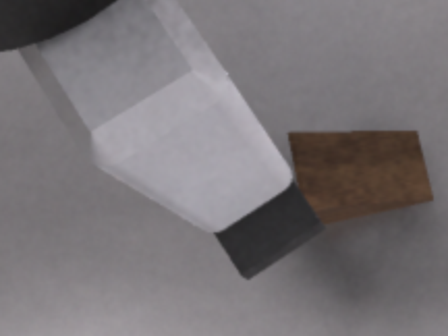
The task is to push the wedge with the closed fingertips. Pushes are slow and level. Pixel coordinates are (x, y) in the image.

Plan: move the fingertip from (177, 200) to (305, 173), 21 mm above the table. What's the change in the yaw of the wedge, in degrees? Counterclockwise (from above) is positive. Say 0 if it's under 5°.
0
